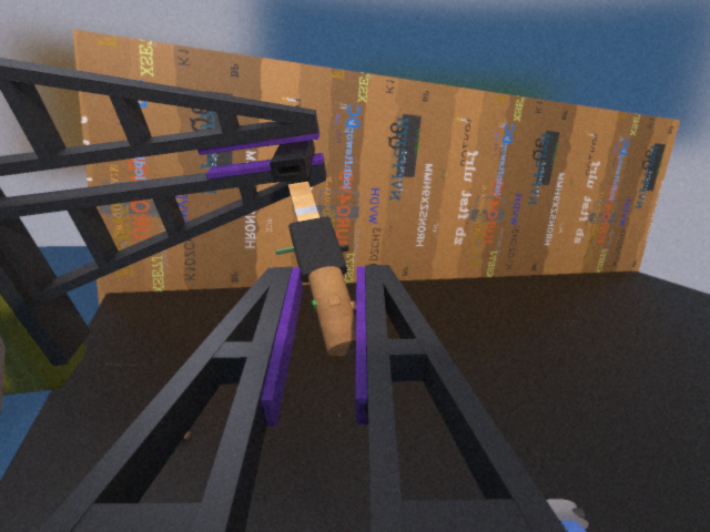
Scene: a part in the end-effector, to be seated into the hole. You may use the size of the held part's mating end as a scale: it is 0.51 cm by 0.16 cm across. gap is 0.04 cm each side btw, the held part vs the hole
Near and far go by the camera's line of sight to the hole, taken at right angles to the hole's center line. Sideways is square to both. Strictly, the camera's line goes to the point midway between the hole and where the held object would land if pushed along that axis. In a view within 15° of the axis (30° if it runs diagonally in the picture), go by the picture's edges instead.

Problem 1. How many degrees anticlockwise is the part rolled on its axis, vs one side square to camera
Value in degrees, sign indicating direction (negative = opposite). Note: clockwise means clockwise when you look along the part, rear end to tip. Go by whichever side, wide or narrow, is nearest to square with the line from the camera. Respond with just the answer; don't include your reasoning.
-8
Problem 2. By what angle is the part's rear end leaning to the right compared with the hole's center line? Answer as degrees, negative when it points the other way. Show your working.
Tip at (298, 185)
30 mm back along its center line: (324, 272)
If it were straight, that would be at (280, 244)
The difference has a component of 52.6 px to the right
At about 4.87 px/mm, that's 52.6 / 4.87 = 10.8 mm
Its rear end leans asin(10.8 / 30) = 21° that way, so its tip points to the left
Answer: 21
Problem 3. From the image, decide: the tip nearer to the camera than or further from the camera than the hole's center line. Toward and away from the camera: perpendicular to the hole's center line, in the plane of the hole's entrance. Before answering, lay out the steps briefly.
Tip at (298, 185), hole at (288, 170)
Gap along the axis ≈ 1.8 mm
Pushed straight in, it lands at (299, 182)
Its miss has a component of 7.3 px further from the camera
Scale that way ≈ 3.57 px/mm
Offset = 7.3 / 3.57 = 2.0 mm
Answer: further
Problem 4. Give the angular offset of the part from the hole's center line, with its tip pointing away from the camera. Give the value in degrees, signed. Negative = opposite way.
-9
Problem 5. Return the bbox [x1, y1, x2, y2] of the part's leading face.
[288, 181, 308, 189]
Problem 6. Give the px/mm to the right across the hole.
4.0
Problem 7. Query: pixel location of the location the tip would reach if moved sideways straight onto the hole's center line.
(287, 173)
